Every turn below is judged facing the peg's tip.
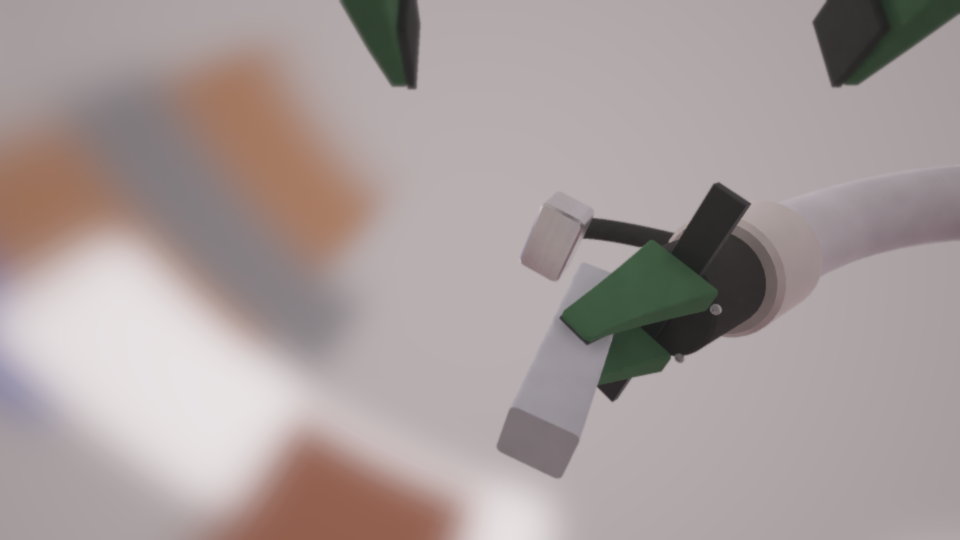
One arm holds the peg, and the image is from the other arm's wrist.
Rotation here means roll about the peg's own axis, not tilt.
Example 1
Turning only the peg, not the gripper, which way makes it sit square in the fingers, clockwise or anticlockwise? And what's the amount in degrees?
clockwise, 5 deg
